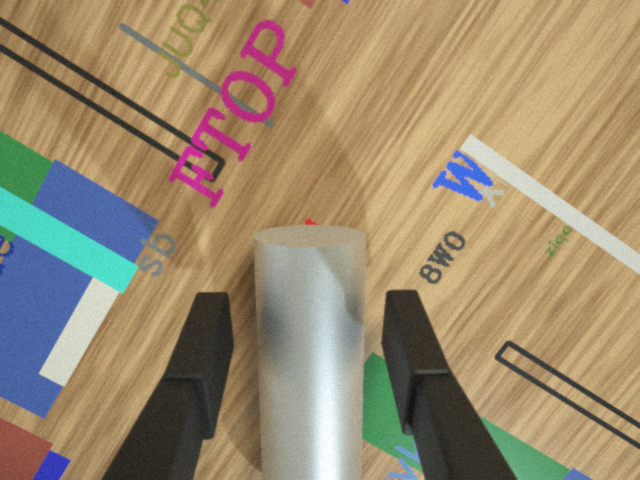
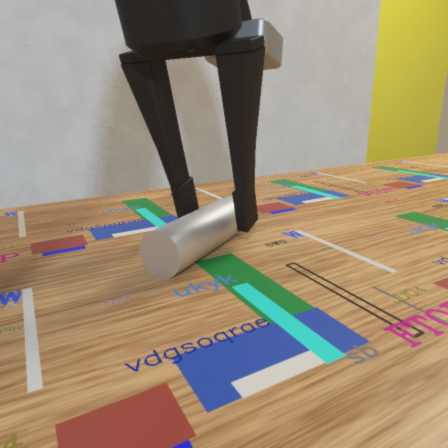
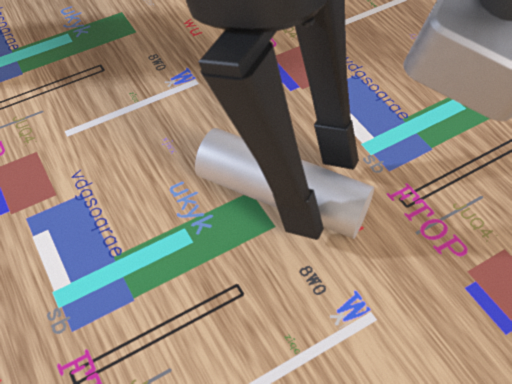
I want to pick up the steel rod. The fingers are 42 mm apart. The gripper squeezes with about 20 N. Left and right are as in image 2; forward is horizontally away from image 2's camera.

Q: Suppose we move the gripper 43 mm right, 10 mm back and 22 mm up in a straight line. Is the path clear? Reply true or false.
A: false
